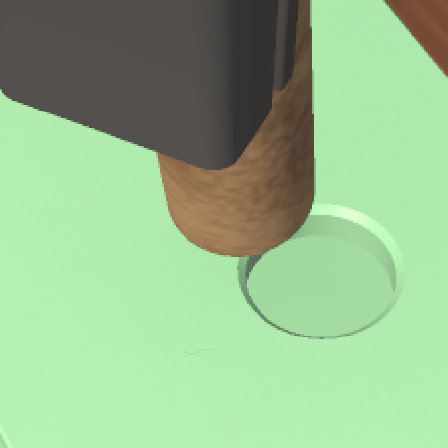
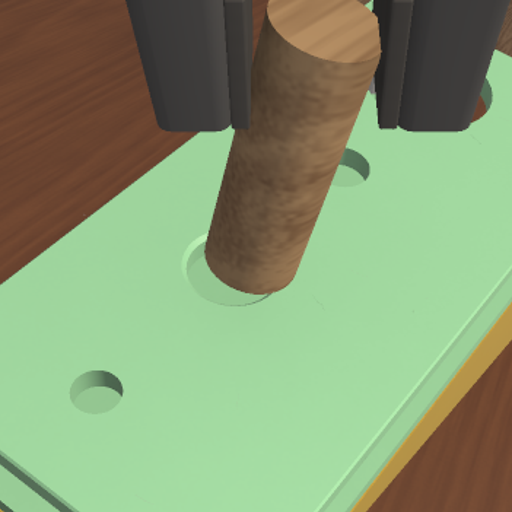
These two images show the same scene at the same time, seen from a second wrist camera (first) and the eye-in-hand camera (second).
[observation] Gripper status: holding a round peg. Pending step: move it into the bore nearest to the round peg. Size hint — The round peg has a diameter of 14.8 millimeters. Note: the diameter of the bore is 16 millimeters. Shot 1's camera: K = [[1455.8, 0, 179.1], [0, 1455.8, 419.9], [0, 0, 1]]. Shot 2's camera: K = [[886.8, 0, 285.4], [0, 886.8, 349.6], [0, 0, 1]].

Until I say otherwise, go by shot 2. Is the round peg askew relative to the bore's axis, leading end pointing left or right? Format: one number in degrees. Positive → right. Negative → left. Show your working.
Leading end at (251, 257)
30 mm back along its center line: (300, 105)
If it were straight, that would be at (266, 101)
The difference has a component of 34.2 px right
At about 7.72 px/mm, that's 34.2 / 7.72 = 4.4 mm
Its rear end leans asin(4.4 / 30) = 8° that way, so its leading end points left
Final answer: -8
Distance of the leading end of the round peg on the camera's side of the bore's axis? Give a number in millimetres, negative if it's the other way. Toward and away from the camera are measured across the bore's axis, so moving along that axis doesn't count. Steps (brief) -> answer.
Shot 2: leading end at (251, 257), bore at (232, 266)
Shot 1: leading end at (240, 190), bore at (320, 269)
Let g be the gap along the axis, d the offset away from shot 2's camera, and s the offset to the right in shot 2
s ≈ 2.9 mm
In shot 2 it looks 1.6 mm out along the axis: 0.66 g + 0.75 d - 0.01 s = 1.6
In shot 1 it looks 7.2 mm out along the axis: 0.6 g - 0.31 d - 0.74 s = 7.2
Solving: g = 11.5 mm, d = -7.9 mm
Final answer: +7.9
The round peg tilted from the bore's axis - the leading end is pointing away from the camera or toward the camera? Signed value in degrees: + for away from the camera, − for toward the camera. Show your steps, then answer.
If it were straight, the round peg would be seen about 42° from end-on
It's seen about 44° from end-on
Its rear end leans 44 - 42 = 2° away from the camera, so its leading end points toward the camera
Final answer: -2
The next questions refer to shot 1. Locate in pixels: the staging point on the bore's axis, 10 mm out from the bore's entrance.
(325, 209)
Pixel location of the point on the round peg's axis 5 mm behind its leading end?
(237, 163)
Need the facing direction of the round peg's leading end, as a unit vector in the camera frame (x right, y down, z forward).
[0.10, 0.38, 0.92]
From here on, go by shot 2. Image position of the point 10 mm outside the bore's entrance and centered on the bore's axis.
(236, 225)
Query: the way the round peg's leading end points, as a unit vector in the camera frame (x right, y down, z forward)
[-0.24, 0.58, 0.78]
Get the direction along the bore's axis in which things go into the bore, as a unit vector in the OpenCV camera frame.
[-0.10, 0.59, 0.80]
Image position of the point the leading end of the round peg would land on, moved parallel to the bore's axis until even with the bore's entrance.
(246, 303)
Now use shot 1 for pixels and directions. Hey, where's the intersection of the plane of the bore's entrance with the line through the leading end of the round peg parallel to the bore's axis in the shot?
(240, 260)
